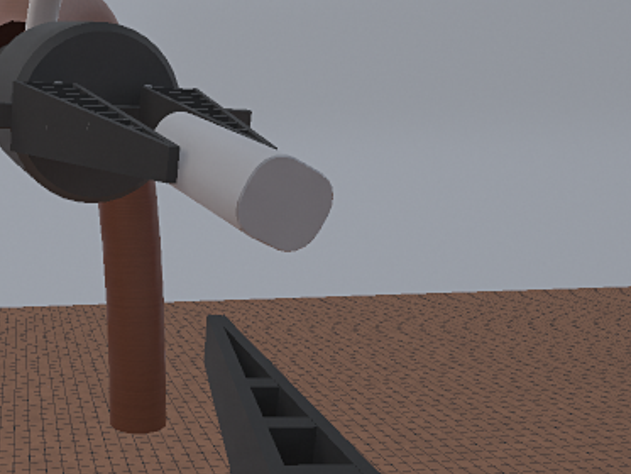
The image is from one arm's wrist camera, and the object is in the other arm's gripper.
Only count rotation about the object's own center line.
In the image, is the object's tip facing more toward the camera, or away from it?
Toward
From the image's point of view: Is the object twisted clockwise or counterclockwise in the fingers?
Clockwise
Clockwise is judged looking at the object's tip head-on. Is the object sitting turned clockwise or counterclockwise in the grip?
Clockwise
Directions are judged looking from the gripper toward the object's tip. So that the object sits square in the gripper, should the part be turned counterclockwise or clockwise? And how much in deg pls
23.9 degrees clockwise
